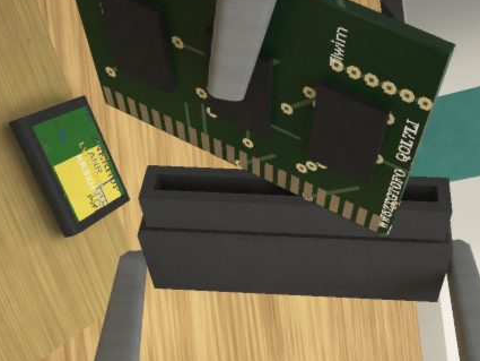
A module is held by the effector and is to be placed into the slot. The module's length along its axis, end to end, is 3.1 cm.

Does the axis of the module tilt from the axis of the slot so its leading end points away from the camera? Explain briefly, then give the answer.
If it were straight, the module would be seen about 47° from end-on
It's seen about 38° from end-on
Its rear end leans 47 - 38 = 9° toward the camera, so its leading end points away from the camera
Answer: yes

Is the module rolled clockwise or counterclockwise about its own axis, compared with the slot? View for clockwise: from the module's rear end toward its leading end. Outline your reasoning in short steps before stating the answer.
Across its leading end, its midline runs from (111, 101) to (385, 232)
Matched to the slot, that would run from (84, 149) to (399, 179)
So it's rolled about 24° clockwise
Answer: clockwise

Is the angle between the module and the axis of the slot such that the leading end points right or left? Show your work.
Leading end at (243, 164)
10 mm back along its center line: (241, 114)
If it were straight, that would be at (237, 106)
The difference has a component of 4.5 px right
At about 7.9 px/mm, that's 4.5 / 7.9 = 0.6 mm
Its rear end leans asin(0.6 / 10) = 3° that way, so its leading end points left
Answer: left

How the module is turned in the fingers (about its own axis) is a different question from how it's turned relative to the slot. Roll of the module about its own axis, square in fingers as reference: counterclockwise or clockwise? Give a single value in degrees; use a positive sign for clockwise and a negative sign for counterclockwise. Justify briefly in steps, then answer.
Across its leading end, its midline runs from (111, 101) to (385, 232)
Square in the fingers, that would run from (81, 160) to (399, 169)
So it's rolled about 29° clockwise
Answer: 29

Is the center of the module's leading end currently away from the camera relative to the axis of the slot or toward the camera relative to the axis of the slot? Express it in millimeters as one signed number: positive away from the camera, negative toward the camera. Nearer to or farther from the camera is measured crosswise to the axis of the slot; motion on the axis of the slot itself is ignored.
-8.6

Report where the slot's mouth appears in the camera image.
(295, 187)

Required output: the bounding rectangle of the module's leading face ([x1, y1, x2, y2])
[107, 98, 388, 237]

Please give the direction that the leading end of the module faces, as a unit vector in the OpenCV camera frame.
[-0.07, 0.45, 0.89]

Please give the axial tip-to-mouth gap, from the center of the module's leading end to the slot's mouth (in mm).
13.7 mm

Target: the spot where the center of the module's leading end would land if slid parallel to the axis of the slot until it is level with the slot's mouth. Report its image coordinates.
(249, 229)
